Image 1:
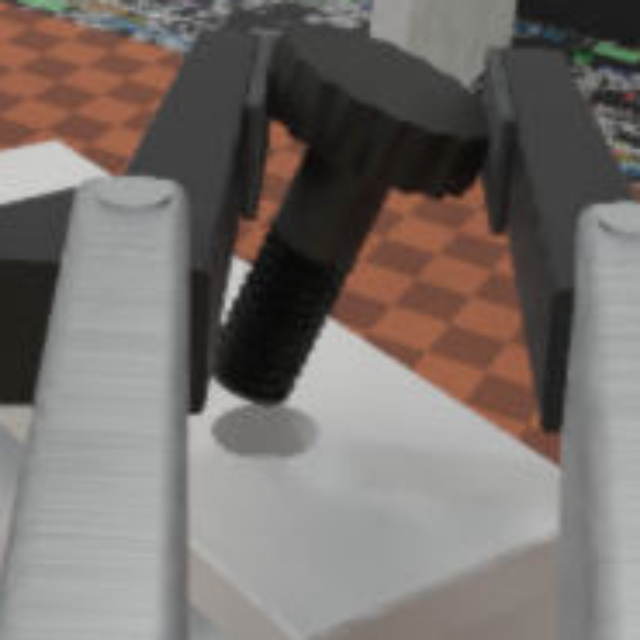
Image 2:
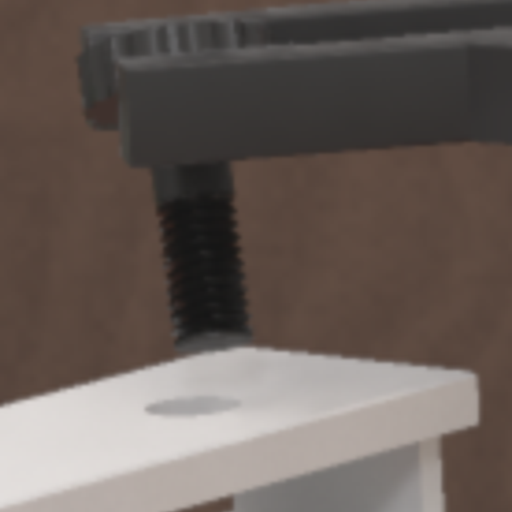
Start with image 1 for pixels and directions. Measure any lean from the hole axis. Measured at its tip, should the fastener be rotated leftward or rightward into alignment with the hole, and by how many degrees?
Rightward, 21°

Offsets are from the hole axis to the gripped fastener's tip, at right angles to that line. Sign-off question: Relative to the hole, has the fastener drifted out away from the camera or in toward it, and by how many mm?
In toward the camera, 2 mm

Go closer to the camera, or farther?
Farther.

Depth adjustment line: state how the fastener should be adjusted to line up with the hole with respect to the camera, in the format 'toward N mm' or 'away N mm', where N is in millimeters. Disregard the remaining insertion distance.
away 2 mm

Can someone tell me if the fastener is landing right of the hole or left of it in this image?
It's landing left of it.
